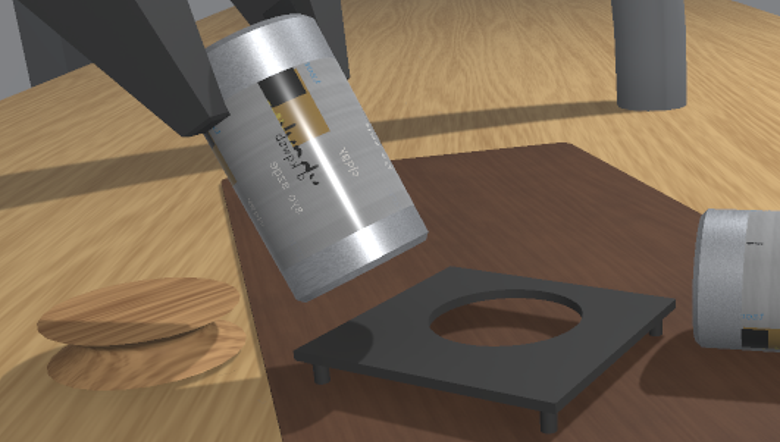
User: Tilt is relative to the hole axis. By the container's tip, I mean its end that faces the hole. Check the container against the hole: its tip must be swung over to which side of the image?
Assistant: Left
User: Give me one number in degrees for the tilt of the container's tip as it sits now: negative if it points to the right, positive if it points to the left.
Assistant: -23°
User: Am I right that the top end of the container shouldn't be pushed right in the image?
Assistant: No
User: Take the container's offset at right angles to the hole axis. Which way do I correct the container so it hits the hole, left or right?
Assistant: right
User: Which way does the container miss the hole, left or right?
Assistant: left
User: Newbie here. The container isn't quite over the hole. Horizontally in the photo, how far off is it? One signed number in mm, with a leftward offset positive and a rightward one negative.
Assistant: +44.1 mm
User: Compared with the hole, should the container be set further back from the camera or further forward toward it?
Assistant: Further back
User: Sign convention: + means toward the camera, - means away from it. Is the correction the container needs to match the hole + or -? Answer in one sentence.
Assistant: The correction is -.
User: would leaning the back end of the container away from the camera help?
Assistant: no
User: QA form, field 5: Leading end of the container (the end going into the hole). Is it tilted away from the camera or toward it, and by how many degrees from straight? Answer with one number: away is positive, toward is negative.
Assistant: -16°
